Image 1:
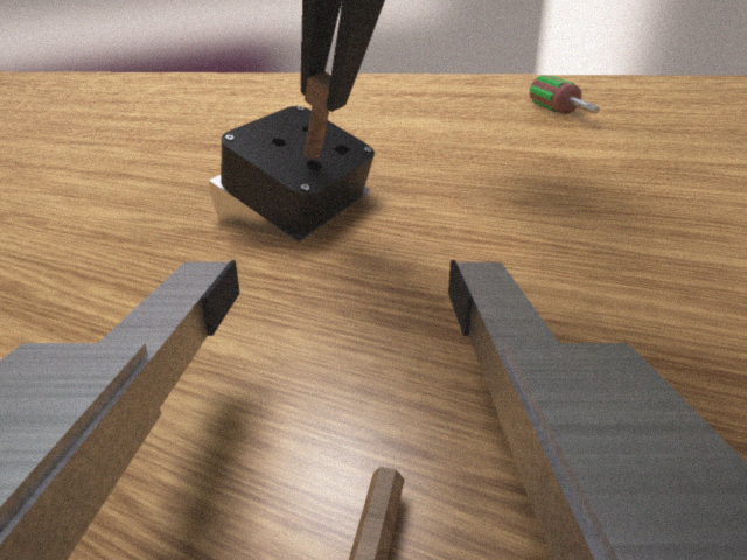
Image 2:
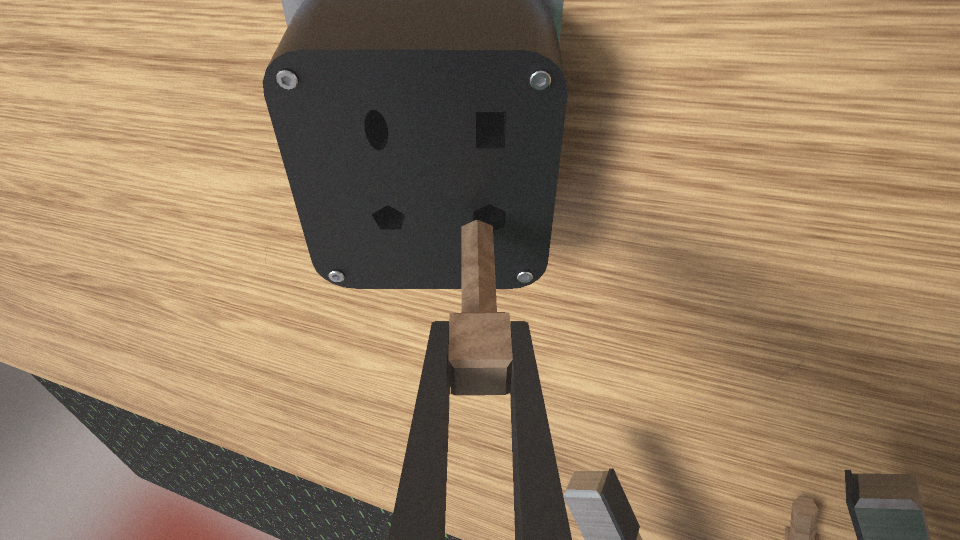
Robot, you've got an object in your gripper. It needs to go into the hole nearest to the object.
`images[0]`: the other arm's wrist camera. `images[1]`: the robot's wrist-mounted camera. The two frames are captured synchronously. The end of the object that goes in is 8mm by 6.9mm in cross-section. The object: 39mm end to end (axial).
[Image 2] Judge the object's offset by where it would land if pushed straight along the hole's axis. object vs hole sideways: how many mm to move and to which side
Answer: 2.8 mm, right
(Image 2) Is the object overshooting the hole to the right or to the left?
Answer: left
